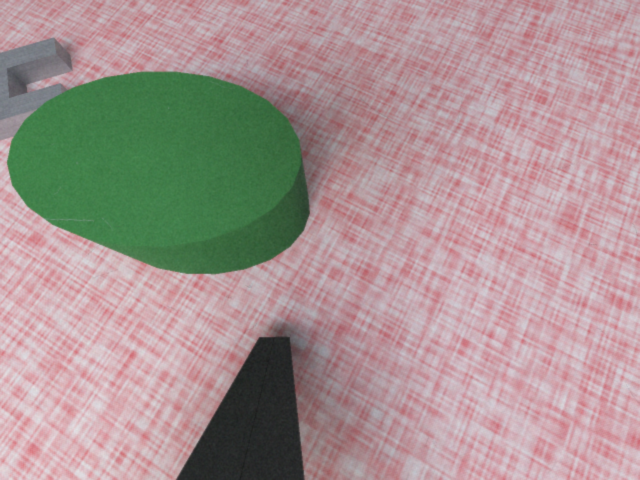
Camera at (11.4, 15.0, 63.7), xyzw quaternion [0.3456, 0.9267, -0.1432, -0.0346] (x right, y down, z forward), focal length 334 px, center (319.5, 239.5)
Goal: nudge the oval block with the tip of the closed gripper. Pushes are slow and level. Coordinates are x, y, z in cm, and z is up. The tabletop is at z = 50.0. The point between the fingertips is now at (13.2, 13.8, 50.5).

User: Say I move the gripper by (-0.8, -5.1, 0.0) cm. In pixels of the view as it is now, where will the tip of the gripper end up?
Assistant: (217, 237)

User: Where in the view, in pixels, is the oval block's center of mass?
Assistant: (180, 181)

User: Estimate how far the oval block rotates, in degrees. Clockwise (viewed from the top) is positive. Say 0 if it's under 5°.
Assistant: 0

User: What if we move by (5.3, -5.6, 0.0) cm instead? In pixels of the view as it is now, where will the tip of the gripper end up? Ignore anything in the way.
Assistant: (81, 325)
